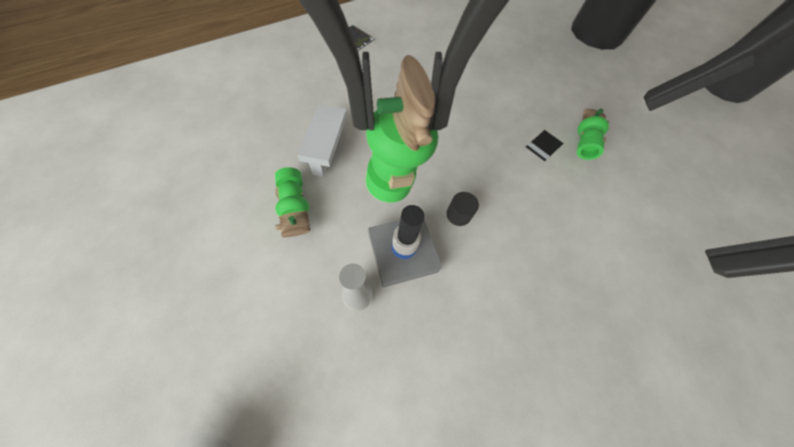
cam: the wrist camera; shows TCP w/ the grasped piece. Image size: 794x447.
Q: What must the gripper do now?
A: Swing the grasped piece's top 6° left, pivoting on its leading end. Shift the grasped piece 17.1 mm right and 7.1 mm to the far side. Then slide it straight on.

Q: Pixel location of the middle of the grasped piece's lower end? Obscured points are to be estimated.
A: (388, 182)

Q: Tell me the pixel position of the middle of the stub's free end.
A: (412, 215)

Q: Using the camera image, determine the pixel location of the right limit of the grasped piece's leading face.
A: (411, 187)

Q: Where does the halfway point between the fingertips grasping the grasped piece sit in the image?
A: (400, 127)

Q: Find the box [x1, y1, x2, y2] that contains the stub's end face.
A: [401, 204, 424, 225]

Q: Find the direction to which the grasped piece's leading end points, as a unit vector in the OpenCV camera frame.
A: [-0.17, 0.39, 0.91]

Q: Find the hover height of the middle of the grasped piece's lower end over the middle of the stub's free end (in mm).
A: 45.0

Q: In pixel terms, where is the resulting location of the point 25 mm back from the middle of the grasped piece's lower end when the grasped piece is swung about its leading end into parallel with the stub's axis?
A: (391, 150)

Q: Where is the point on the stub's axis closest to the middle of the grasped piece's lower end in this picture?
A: (423, 176)

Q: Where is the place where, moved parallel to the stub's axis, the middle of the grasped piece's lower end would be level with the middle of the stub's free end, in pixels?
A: (385, 220)
